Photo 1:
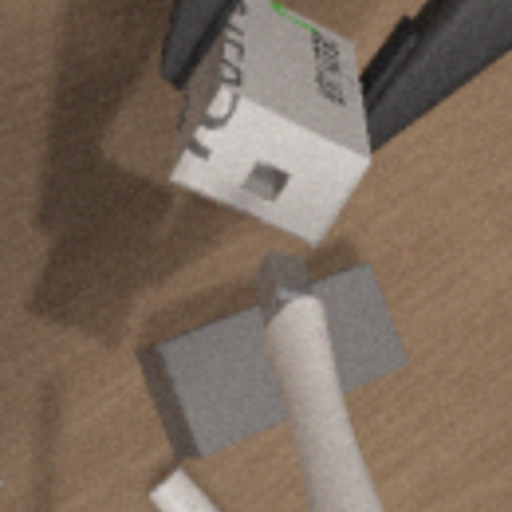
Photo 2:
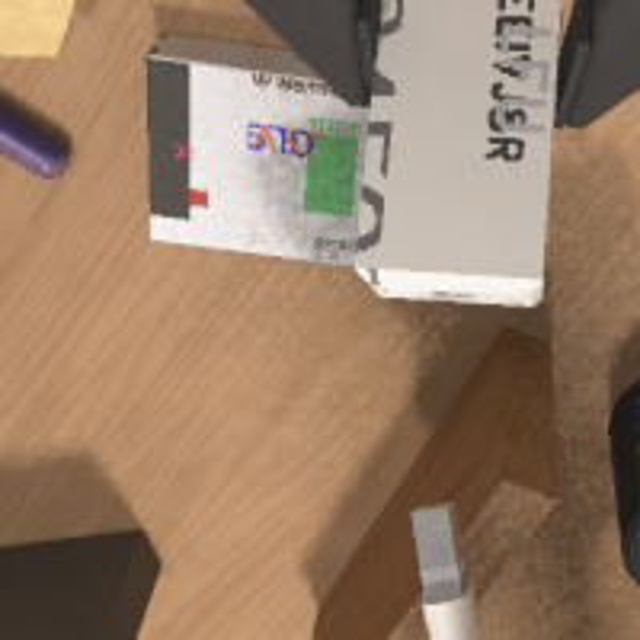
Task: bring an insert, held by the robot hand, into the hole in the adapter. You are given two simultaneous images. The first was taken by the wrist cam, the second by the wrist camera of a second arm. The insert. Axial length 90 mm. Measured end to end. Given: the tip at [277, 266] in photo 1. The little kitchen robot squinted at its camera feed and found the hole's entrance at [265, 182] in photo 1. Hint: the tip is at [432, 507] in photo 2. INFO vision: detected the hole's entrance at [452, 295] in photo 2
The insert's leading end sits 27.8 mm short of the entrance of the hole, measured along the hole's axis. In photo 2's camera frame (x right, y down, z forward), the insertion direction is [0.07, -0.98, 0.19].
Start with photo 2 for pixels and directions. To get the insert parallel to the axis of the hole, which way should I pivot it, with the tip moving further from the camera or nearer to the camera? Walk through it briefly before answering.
If it were straight, the insert would be seen about 92° from end-on
It's seen about 96° from end-on
Its tail end leans 96 - 92 = 4° further from the camera, so its tip points nearer to the camera
Answer: further

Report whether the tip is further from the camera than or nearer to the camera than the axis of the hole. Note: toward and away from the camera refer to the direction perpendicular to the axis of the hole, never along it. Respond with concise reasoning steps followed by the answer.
Photo 2: tip at [432, 507], hole at [452, 295]
Photo 1: tip at [277, 266], hole at [265, 182]
Let g be the gap along the axis, d the offset away from photo 2's camera, and s the offset to the right in photo 2
s ≈ -0.3 mm
In photo 2 it looks 27.0 mm out along the axis: 0.99 g + 0.15 d = 27.0
In photo 1 it looks 10.2 mm out along the axis: 0.46 g + 0.75 d + 0.48 s = 10.2
Solving: g = 27.8 mm, d = -3.2 mm
Answer: nearer

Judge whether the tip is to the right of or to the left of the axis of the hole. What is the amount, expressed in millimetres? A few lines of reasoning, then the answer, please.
Tip at [432, 507], hole at [452, 295]
Gap along the axis ≈ 27.8 mm
Pushed straight in, it lands at [450, 291]
Its miss has a component of 2.4 px to the left
Scale that way ≈ 7.49 px/mm
Offset = 2.4 / 7.49 = 0.3 mm
Answer: left, 0.3 mm

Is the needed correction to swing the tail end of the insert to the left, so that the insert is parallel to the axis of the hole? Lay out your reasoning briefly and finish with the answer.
Tip at [432, 507]
10 mm back along its center line: [446, 586]
If it were straight, that would be at [426, 588]
The difference has a component of 20.1 px to the right
At about 7.94 px/mm, that's 20.1 / 7.94 = 2.5 mm
Its tail end leans asin(2.5 / 10) = 14° that way, so its tip points to the left
Answer: yes

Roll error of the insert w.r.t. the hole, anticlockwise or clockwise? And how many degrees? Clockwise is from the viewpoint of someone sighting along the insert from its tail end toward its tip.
Can't tell exactly from this view: probably between 16° clockwise and 15° anticlockwise. I'd look again from closer, or from another side.
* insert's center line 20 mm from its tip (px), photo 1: [309, 386]
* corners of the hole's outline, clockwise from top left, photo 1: [257, 159], [291, 175], [273, 204], [240, 189]
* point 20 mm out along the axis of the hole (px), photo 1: [265, 254]
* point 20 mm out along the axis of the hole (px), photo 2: [440, 445]
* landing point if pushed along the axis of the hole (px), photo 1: [276, 164]

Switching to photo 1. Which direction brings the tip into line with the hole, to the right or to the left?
left

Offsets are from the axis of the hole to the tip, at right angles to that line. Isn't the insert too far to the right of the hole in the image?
Yes
